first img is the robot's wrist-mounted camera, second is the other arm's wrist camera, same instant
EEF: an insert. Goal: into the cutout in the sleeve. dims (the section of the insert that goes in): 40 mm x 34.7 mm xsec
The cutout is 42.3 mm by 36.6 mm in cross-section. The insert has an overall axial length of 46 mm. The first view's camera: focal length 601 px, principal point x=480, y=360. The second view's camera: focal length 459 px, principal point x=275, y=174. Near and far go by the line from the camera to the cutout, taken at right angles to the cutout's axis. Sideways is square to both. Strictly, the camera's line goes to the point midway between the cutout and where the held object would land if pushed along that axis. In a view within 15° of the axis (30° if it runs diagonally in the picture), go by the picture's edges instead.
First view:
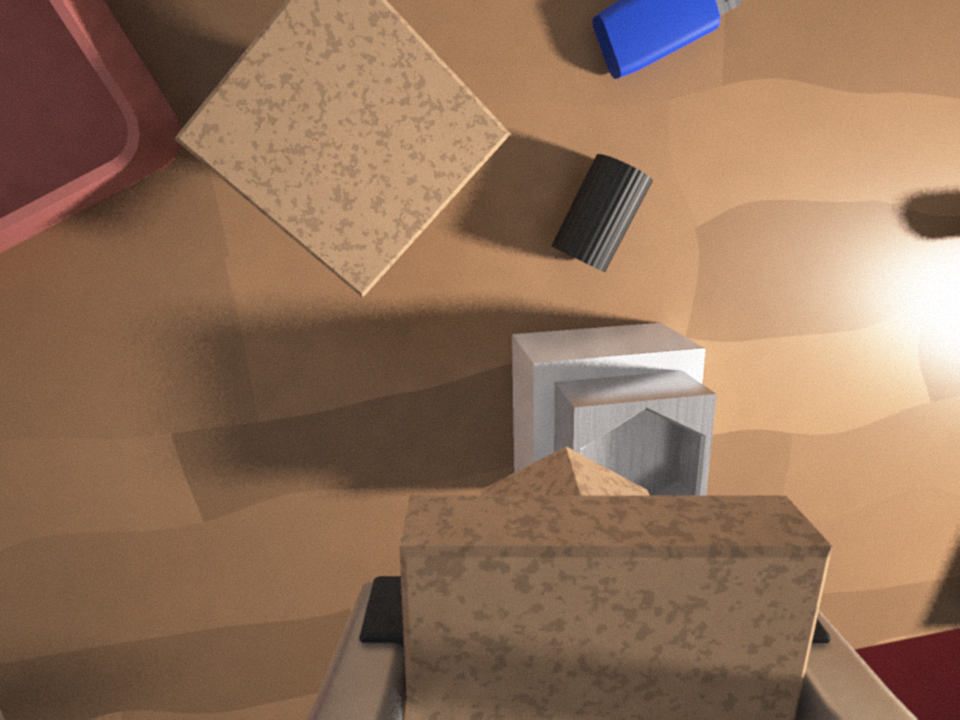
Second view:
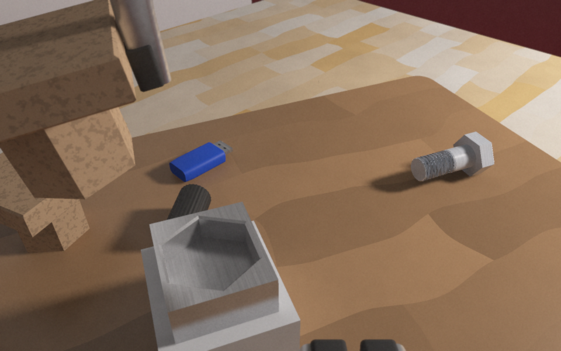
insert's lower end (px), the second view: x=85, y=165
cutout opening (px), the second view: x=209, y=250

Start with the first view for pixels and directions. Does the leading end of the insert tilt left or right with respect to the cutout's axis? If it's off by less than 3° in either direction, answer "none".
right

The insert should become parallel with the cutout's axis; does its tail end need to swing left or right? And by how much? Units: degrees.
right, 7°
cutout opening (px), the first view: x=642, y=475
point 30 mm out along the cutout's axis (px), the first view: x=690, y=535

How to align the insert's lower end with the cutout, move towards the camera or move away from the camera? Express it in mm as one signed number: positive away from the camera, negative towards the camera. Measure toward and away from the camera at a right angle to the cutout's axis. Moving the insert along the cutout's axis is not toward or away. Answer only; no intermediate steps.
32
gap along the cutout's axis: 43 mm

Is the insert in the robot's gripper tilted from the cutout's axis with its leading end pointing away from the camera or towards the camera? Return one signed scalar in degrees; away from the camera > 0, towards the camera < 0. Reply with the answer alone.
5

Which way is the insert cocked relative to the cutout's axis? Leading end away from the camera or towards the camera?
away
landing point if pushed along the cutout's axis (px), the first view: x=518, y=441
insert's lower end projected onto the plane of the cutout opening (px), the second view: x=113, y=247
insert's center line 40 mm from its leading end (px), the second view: x=29, y=63
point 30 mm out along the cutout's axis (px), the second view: x=201, y=194

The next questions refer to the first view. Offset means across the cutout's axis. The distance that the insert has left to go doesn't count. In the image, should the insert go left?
No

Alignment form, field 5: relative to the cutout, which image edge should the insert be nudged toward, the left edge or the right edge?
Right edge
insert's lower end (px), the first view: x=561, y=530

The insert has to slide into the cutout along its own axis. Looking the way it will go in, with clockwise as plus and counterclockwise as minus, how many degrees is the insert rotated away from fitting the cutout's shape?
+2°
